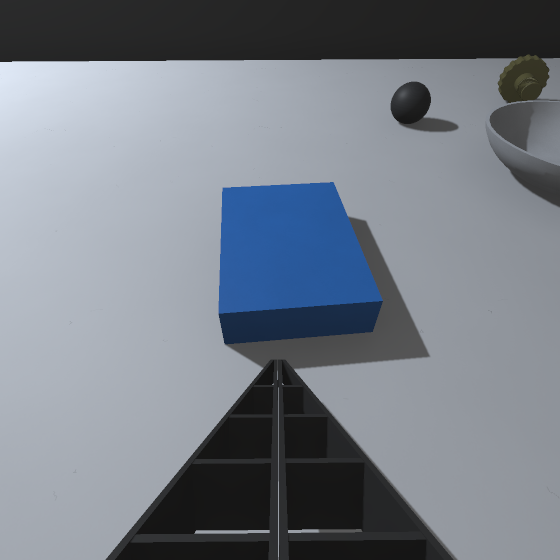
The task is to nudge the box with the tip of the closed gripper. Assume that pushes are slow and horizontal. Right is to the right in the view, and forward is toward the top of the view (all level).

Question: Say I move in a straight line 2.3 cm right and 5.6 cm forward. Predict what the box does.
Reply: It slides, and turns counterclockwise by about 15° (seen from above).

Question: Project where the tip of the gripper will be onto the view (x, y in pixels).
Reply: (321, 279)

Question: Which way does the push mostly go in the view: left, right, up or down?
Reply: up

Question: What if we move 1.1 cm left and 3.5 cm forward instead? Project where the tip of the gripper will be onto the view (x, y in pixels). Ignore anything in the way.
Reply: (255, 308)

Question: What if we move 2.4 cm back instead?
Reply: (277, 427)

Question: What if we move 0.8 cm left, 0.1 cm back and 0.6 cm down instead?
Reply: (258, 380)

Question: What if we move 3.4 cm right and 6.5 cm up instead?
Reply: (392, 257)
